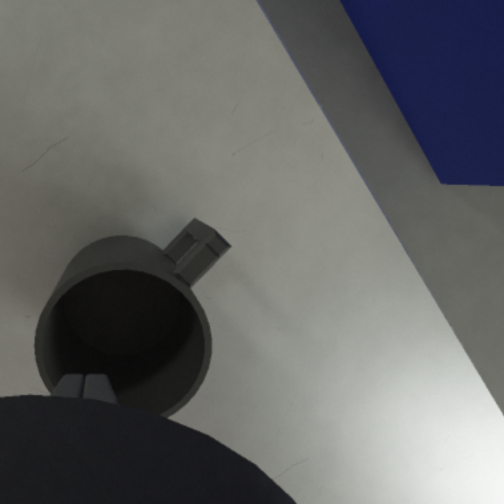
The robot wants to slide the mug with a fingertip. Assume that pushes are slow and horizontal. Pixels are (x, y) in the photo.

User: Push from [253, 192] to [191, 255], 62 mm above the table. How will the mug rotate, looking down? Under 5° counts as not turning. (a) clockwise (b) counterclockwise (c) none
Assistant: c
